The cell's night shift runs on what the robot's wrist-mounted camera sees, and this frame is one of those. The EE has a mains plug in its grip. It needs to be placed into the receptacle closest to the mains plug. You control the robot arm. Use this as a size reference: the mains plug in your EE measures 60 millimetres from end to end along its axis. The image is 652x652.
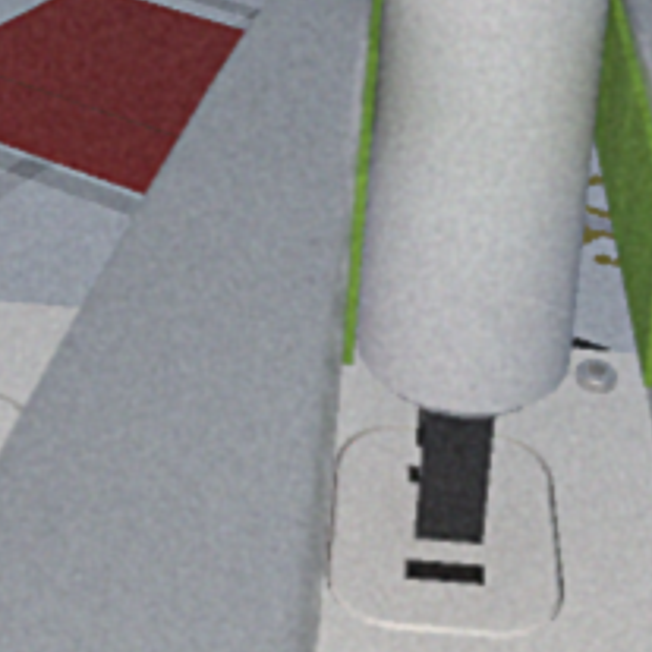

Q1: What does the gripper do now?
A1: It's lined up and straight, so push it straight in.
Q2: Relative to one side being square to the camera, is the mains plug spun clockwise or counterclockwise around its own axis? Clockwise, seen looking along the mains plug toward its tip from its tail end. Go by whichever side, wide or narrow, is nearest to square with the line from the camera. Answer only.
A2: counterclockwise
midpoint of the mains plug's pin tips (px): (447, 491)
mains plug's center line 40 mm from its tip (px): (483, 102)
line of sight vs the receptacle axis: 51 degrees
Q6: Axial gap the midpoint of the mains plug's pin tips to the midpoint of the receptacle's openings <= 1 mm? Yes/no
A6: no
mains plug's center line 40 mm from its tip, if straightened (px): (487, 103)
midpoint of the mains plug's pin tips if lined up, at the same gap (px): (447, 491)
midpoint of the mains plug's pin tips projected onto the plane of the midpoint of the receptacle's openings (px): (444, 522)
